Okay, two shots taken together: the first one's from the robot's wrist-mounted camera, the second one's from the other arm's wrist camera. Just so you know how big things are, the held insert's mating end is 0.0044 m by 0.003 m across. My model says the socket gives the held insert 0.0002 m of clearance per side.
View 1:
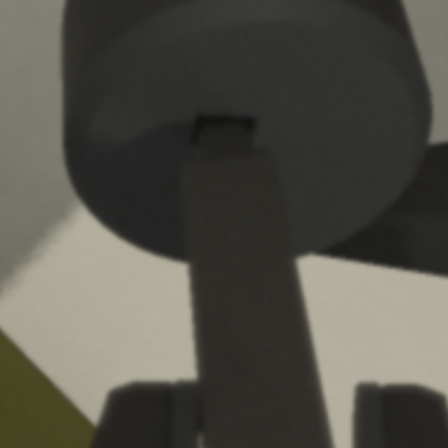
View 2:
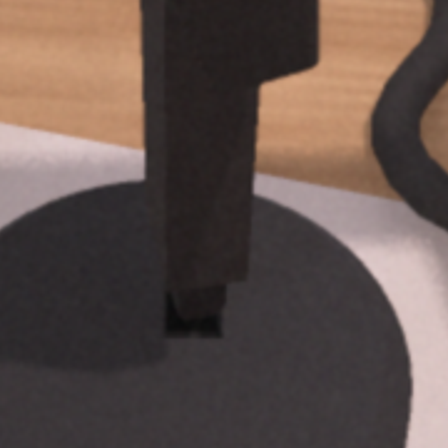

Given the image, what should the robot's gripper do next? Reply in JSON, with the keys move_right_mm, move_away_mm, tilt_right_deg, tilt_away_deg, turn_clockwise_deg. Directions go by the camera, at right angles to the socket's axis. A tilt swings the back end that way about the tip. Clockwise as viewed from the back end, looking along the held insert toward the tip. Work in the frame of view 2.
{"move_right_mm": -0.1, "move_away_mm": -0.1, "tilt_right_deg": 0, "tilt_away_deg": 0, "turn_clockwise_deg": 10}
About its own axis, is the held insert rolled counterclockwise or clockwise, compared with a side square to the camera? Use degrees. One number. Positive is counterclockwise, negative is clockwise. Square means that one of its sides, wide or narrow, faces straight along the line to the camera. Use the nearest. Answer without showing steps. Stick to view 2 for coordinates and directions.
12
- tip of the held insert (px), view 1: (222, 132)
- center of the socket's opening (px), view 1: (223, 132)
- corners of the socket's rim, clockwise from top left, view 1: (197, 114), (256, 117), (249, 149), (190, 146)
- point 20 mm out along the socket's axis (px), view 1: (251, 333)
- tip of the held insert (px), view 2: (194, 301)
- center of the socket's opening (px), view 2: (192, 305)
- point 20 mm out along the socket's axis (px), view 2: (196, 60)
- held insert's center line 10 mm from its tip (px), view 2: (195, 186)
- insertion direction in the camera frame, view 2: [0.00, 0.83, 0.56]
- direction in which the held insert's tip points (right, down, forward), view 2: [0.00, 0.83, 0.56]
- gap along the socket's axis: 0 mm
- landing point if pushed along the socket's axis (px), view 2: (193, 303)
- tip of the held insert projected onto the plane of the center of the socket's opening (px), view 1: (222, 131)
